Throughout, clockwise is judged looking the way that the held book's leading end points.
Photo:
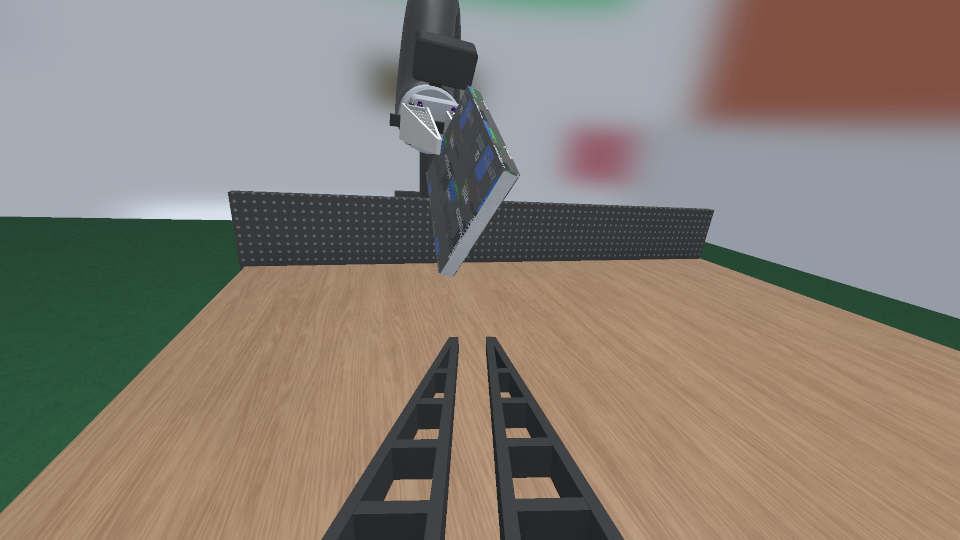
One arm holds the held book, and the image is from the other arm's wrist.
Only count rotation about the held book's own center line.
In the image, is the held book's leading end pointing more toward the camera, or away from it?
Toward
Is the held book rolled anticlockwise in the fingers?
Yes
